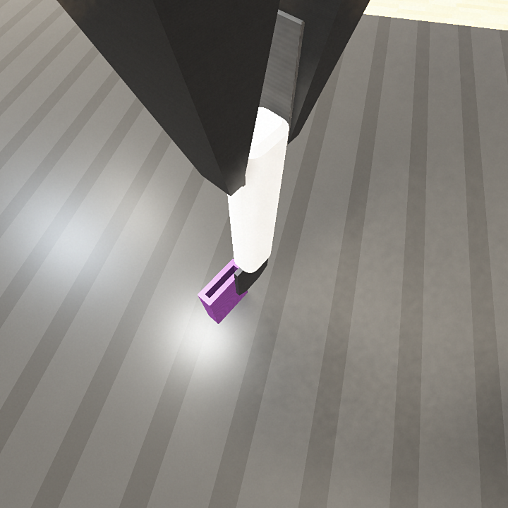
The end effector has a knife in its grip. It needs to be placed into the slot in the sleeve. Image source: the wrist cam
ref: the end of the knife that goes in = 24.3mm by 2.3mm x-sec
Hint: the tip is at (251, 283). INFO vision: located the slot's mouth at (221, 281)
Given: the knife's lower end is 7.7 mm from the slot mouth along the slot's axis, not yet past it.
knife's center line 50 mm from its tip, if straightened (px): (249, 242)
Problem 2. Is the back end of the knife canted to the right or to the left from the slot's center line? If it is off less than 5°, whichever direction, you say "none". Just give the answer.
none
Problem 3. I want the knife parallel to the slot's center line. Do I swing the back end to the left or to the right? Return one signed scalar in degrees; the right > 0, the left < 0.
-2
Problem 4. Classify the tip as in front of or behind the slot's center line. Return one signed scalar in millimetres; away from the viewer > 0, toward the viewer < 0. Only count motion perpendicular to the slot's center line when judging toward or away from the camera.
-8.4
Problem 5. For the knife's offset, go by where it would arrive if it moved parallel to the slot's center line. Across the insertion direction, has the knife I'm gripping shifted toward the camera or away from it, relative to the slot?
It has shifted toward the camera.
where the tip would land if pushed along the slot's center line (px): (252, 288)
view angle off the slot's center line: 23°
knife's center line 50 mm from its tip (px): (252, 244)
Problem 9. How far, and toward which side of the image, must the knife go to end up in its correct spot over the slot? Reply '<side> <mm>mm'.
left 17.7mm
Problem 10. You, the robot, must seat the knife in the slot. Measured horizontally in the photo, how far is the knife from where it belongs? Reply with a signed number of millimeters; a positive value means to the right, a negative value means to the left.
+17.7 mm
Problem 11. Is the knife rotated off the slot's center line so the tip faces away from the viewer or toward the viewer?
away
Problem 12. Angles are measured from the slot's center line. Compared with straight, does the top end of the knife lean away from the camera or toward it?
toward
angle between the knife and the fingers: 1°
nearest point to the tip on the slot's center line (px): (220, 276)
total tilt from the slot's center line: 2°
